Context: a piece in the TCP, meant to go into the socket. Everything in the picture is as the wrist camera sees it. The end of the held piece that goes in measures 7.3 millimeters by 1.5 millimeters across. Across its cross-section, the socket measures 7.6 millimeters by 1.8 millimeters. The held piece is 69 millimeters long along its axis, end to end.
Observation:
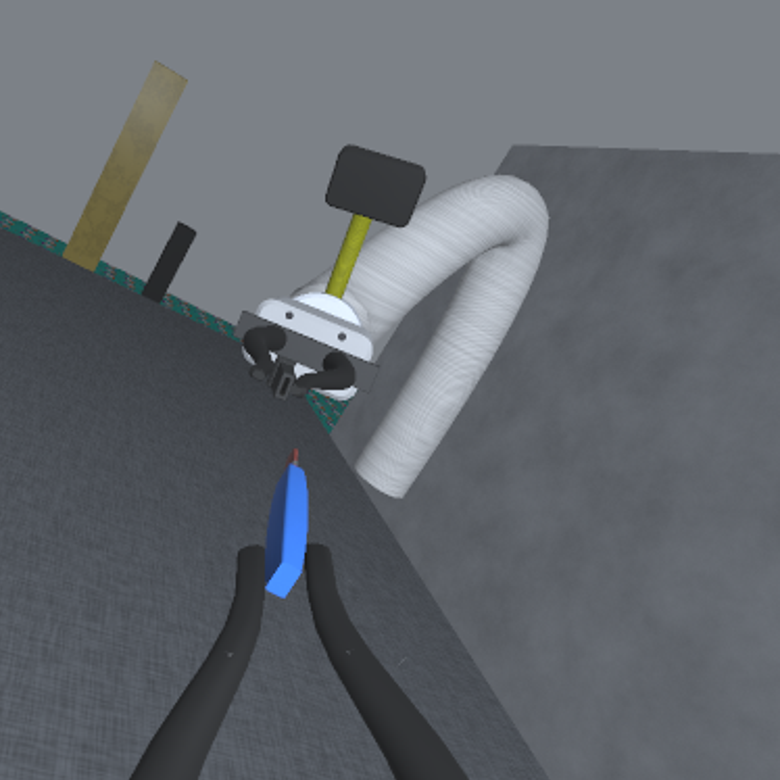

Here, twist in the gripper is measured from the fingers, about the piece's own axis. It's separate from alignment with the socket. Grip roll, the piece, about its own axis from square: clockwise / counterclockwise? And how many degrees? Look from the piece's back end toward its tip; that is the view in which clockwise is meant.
Can't tell exactly from this view: probably between 48 degrees clockwise and 19 degrees clockwise. A closer look or another angle would help.
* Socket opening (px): [284, 386]
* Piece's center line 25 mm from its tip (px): [289, 488]
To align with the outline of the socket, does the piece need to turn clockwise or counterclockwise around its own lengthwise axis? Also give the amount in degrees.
Can't tell exactly from this view: probably between 13 degrees clockwise and 16 degrees counterclockwise. I'd look again from closer, or from another side.
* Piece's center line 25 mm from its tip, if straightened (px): [298, 481]
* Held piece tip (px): [291, 452]
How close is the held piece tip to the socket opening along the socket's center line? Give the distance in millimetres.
Hard to tell from this far: probably 17 to 42 mm. A closer look would help.
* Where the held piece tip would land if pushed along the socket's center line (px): [285, 427]
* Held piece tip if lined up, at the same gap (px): [291, 407]
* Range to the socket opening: 24.4 cm
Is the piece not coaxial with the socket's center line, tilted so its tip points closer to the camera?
Yes
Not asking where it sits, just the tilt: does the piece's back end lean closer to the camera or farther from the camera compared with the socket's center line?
Farther
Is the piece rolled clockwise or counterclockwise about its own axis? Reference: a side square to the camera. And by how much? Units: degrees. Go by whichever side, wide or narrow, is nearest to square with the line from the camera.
Unclear from this view: somewhere between 41 degrees clockwise and 12 degrees clockwise. A closer look or another angle would help.
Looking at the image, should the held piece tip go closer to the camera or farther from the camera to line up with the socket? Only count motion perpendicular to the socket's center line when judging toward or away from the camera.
Closer
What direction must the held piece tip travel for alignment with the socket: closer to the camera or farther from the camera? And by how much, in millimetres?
16.8 mm closer
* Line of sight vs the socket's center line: 16 degrees
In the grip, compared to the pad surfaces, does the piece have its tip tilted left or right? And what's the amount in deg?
4 degrees right
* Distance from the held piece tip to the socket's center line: 17.2 mm
